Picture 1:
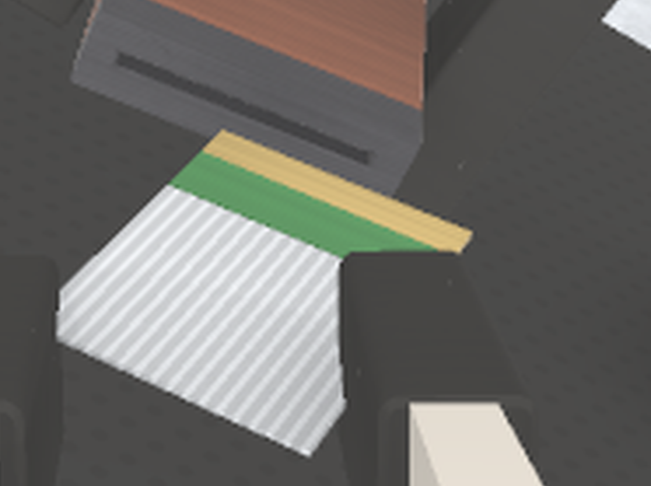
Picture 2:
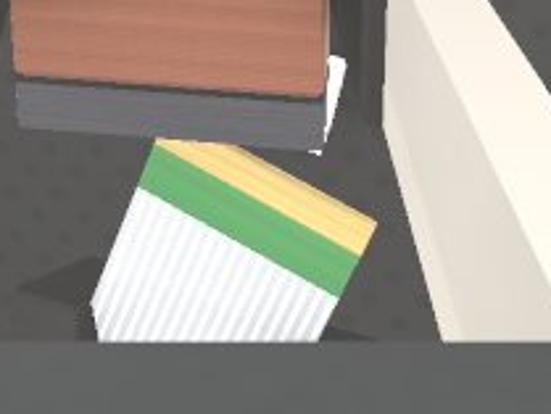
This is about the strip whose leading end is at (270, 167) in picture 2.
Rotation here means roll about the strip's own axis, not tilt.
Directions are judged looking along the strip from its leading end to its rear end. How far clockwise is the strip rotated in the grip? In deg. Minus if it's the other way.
-11

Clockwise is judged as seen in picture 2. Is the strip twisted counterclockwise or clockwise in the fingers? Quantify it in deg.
11 degrees counterclockwise
